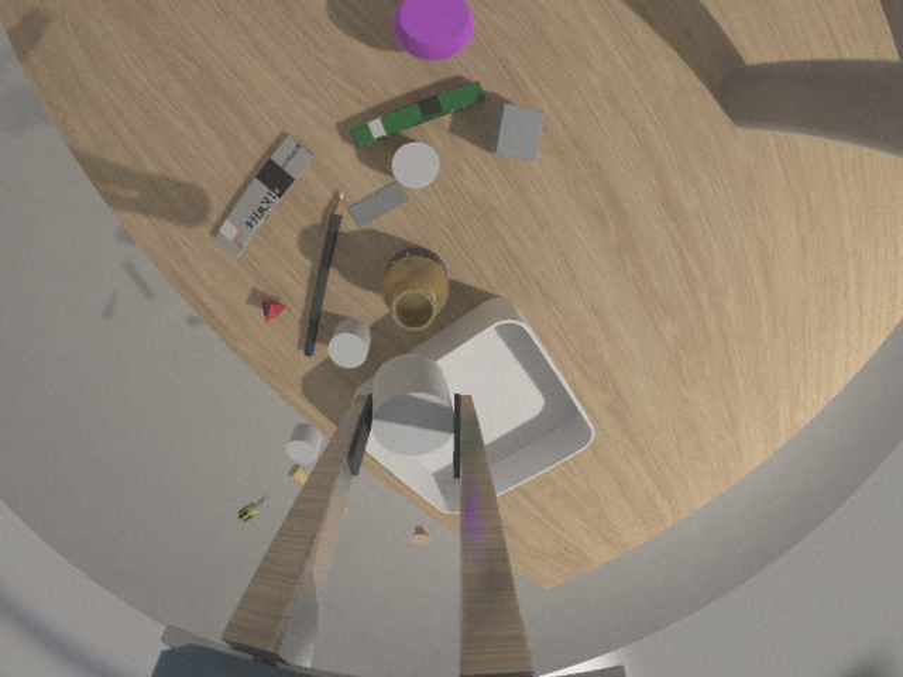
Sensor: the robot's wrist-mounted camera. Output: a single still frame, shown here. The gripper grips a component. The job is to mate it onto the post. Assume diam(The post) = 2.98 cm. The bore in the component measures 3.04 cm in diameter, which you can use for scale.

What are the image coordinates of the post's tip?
(413, 310)
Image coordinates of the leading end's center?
(409, 385)
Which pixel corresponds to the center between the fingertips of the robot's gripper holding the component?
(414, 402)
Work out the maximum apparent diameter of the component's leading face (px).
72 px
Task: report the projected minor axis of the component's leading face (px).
59 px
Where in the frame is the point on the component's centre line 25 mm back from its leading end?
(413, 420)
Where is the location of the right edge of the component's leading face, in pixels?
(445, 385)
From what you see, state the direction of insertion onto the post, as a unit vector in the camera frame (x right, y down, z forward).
[-0.06, -0.46, 0.89]
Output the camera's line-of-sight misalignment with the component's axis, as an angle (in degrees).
35.1°
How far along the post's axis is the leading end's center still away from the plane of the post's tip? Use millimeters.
85.8 mm
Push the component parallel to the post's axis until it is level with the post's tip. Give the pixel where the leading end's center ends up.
(413, 310)
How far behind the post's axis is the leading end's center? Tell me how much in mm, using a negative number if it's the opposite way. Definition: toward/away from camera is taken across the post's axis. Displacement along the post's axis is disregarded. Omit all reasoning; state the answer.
0.0
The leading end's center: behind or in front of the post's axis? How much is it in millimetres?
0.0 mm
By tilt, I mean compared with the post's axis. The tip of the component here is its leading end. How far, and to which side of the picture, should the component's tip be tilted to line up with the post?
5.0° to the right
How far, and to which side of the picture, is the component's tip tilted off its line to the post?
5.0° to the left
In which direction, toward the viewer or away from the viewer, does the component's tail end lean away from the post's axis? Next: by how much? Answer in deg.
Away, 0.5°
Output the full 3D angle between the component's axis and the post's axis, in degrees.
5.0°
